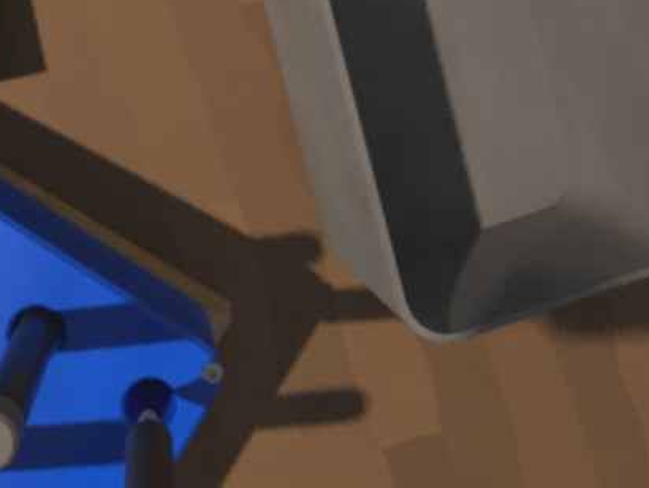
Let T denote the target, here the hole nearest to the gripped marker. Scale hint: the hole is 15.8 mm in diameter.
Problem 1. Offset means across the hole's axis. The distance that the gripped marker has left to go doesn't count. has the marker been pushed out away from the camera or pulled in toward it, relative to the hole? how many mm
pulled in toward the camera, 3 mm

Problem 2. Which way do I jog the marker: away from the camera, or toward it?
away

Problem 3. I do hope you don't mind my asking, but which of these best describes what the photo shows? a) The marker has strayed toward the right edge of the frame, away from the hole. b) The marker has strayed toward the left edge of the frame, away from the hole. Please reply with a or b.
b

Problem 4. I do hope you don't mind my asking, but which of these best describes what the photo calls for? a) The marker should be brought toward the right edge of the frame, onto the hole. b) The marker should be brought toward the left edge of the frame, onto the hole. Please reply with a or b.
a

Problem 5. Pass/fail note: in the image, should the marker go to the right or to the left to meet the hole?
To the right

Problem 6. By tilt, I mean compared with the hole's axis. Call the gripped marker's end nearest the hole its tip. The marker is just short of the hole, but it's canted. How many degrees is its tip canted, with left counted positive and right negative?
+1.5°

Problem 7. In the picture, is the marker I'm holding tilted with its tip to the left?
Yes

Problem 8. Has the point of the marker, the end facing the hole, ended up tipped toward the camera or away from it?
Toward the camera
